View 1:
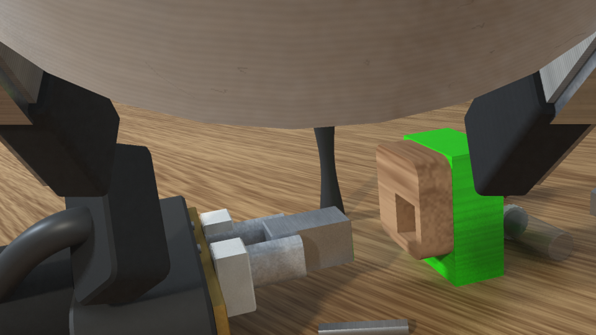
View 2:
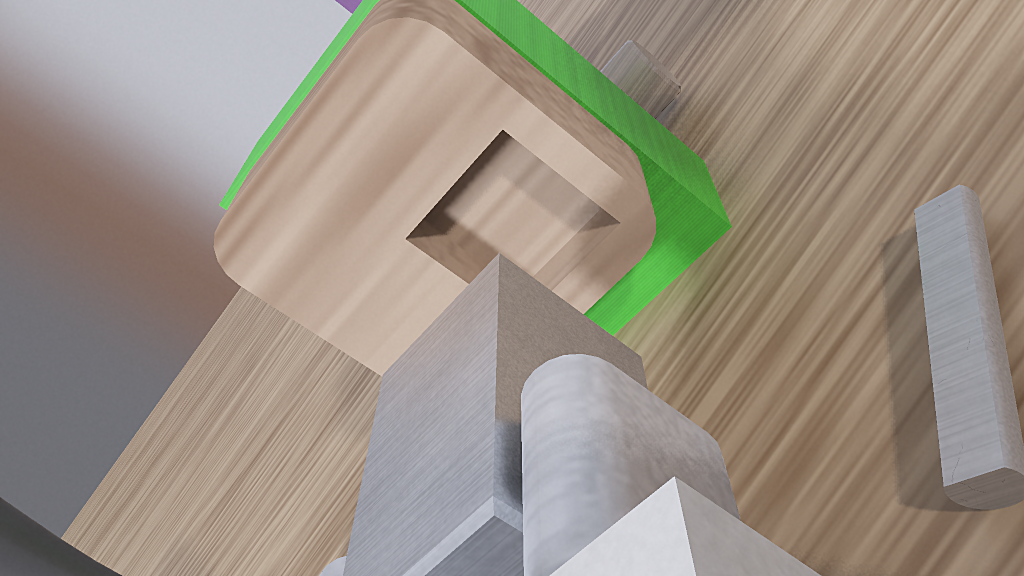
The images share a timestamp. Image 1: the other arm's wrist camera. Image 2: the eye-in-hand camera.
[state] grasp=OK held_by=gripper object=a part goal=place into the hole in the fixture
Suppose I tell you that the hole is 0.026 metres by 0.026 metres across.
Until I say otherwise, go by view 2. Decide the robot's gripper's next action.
It's lined up and straight, so slide it straight in.
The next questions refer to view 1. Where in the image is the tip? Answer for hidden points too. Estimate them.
(345, 232)
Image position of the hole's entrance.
(405, 220)
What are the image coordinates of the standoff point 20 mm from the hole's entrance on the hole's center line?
(373, 226)
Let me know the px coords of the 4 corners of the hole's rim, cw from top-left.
(395, 192), (414, 206), (416, 248), (397, 232)
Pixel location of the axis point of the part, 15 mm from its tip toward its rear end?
(320, 238)
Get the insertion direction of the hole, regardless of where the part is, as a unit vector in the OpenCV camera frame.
[0.96, -0.17, 0.22]
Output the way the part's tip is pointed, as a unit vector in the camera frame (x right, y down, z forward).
[0.96, -0.17, 0.23]
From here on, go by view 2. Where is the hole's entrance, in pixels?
(512, 231)
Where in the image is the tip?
(511, 361)
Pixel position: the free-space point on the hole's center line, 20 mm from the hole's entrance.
(511, 293)
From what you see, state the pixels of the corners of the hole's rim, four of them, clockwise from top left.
(502, 129), (620, 223), (521, 321), (405, 238)
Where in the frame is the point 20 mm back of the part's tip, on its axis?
(510, 461)
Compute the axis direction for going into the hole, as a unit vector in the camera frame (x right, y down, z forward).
[0.01, -0.53, 0.85]
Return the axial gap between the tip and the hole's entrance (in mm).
37
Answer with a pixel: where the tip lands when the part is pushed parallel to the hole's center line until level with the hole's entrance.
(512, 233)
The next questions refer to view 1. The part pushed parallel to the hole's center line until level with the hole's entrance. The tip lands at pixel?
(405, 220)
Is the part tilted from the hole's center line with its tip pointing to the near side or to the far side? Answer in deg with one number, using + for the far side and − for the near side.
0.2
